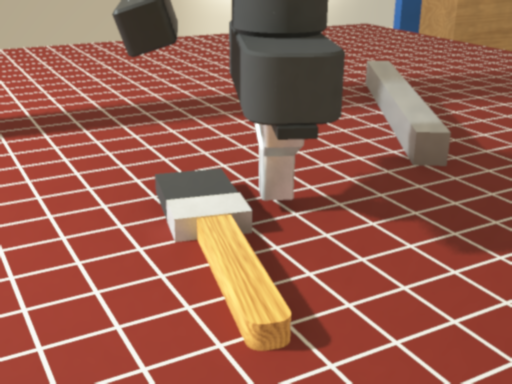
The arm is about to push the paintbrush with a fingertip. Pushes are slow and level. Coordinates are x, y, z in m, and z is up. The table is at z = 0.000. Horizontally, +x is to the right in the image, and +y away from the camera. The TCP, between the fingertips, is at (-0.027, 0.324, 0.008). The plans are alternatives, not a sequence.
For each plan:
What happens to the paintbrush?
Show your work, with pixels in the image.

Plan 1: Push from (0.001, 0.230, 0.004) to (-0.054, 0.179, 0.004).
Center of mass: (214, 226)
Path: (344, 280) to (214, 349)
Looking along the push, its line passes 0.080 m left of the center of mass.
Pushing on the left turns it clockwise.
Answer: It slides, and turns clockwise by about 20° (seen from above).

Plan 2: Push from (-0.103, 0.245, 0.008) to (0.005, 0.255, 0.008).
Center of mass: (214, 226)
Path: (117, 255) to (345, 248)
Looking along the push, its line passes 0.033 m right of the center of mass.
Pushing on the right turns it counterclockwise.
Answer: It slides, and turns counterclockwise by about 45° (seen from above).

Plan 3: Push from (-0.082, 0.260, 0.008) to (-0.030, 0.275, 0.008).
Center of mass: (214, 226)
Path: (167, 241) to (272, 229)
Looking along the push, its line passes 0.015 m right of the center of mass.
Pushing on the right turns it counterclockwise.
Answer: It slides, and turns counterclockwise by about 30° (seen from above).

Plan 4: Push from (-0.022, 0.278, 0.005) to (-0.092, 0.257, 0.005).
Center of mass: (214, 226)
Path: (286, 233) to (144, 251)
Looking along the push, its line passes 0.015 m left of the center of mass.
Pushing on the left turns it clockwise.
Answer: It slides, and turns clockwise by about 35° (seen from above).

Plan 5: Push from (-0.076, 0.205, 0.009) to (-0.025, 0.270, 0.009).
Center of mass: (214, 226)
Path: (164, 301) to (281, 233)
Looking along the push, its line passes 0.035 m right of the center of mass.
Pushing on the right turns it counterclockwise.
Answer: It slides, and turns counterclockwise by about 35° (seen from above).

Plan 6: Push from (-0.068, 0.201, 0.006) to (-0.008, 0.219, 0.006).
Center of mass: (214, 226)
Path: (183, 312) to (325, 291)
Looking along the push, its line passes 0.076 m right of the center of mass.
Pushing on the right turns it counterclockwise.
Answer: It slides, and turns counterclockwise by about 25° (seen from above).

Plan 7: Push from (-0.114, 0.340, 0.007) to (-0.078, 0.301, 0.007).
Center of mass: (214, 226)
Path: (130, 183) to (183, 209)
The line of the push goes through the center of mass.
The fingertip meets that side 63° from head-on, so it slides along it, and the force ends up left of the center of mass.
That turns it clockwise.
Answer: It slides, and turns clockwise by about 10° (seen from above).

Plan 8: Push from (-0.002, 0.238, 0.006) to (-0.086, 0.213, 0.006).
Center of mass: (214, 226)
Path: (334, 269) to (143, 296)
Looking along the push, its line passes 0.059 m left of the center of mass.
Pushing on the left turns it clockwise.
Answer: It slides, and turns clockwise by about 35° (seen from above).
